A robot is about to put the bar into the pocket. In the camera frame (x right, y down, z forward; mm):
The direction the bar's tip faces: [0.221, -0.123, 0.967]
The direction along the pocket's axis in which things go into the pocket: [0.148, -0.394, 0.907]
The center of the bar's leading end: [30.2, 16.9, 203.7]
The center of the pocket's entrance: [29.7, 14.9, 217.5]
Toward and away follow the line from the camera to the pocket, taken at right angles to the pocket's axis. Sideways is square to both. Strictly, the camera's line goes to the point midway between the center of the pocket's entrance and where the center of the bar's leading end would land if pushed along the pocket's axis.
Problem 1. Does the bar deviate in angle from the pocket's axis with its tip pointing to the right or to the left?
right

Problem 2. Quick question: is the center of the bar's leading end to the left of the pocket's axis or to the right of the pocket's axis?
right

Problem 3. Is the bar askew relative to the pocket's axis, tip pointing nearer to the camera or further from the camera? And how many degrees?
further, 16°

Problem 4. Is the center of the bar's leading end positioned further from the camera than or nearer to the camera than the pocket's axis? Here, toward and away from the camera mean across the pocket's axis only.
nearer
